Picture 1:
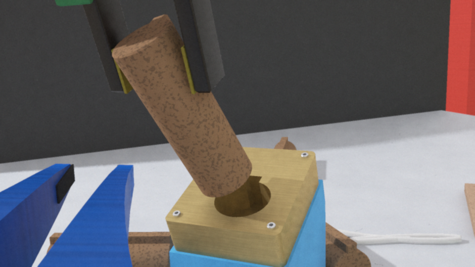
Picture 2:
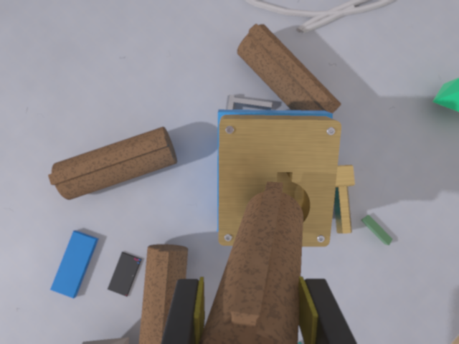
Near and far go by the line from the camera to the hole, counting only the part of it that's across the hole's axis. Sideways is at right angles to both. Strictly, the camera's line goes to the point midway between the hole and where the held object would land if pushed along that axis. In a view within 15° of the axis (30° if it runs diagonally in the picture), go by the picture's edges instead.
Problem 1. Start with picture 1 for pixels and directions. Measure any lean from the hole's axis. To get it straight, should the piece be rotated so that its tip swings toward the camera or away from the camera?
Toward the camera
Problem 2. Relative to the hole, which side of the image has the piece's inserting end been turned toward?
Right
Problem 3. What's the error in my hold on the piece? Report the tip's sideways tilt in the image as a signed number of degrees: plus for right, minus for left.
15°
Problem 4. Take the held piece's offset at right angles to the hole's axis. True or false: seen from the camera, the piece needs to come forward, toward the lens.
True
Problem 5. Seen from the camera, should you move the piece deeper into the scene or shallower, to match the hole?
Shallower
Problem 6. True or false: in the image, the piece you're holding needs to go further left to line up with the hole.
False
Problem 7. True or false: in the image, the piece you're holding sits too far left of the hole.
True
